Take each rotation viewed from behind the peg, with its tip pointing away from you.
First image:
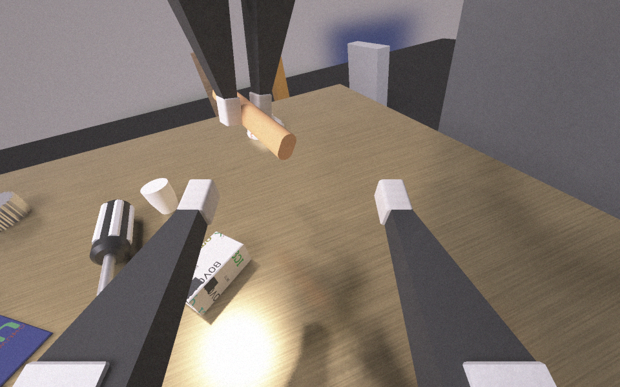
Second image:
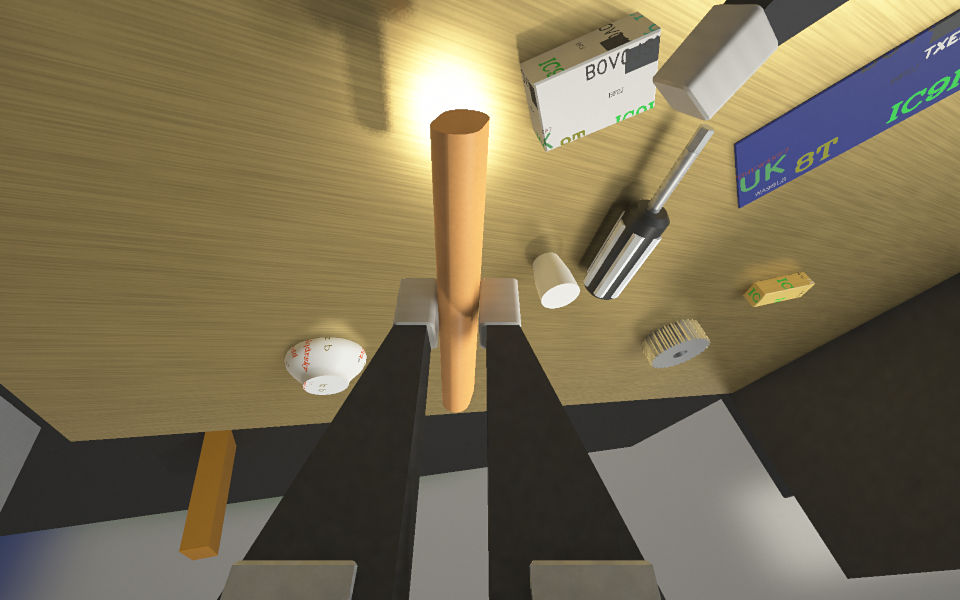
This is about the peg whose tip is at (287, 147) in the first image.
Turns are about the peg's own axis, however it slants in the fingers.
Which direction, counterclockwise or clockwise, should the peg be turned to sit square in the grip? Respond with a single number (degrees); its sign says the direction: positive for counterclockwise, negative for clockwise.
-15
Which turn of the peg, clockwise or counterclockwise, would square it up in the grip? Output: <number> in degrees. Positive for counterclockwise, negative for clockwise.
-15
